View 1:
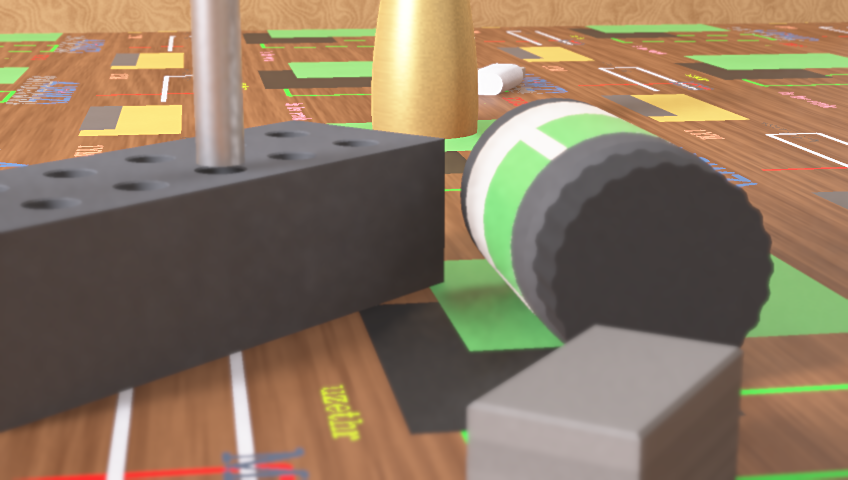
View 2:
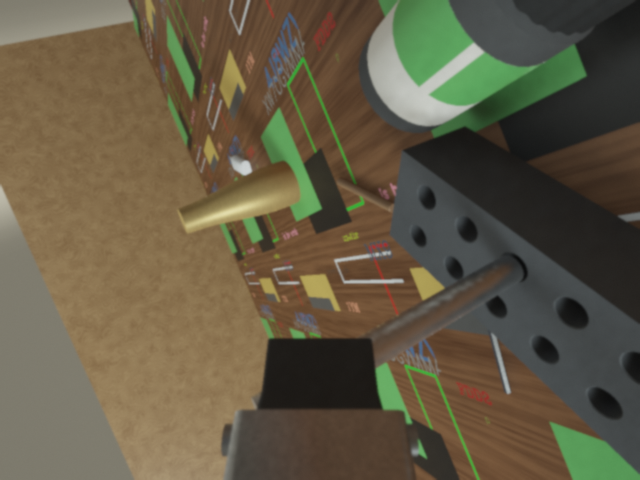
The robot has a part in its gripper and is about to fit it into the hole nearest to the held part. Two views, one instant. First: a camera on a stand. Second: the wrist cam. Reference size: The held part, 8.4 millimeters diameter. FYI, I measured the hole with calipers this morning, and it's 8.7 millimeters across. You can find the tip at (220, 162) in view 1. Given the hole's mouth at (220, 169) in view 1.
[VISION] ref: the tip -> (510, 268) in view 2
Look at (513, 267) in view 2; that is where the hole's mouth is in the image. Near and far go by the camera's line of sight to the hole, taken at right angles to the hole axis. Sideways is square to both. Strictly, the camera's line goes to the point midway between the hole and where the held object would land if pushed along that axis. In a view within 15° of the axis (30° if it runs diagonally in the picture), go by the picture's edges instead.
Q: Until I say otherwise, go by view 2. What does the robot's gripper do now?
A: It's lined up and straight, so slide it straight in.
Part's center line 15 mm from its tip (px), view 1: (217, 76)
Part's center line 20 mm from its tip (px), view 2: (457, 299)
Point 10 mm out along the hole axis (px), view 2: (488, 281)
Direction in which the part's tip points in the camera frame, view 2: [0.86, -0.38, 0.35]
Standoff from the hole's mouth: 1 mm
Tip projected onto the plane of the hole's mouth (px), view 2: (513, 267)
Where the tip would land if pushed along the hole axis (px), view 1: (221, 169)
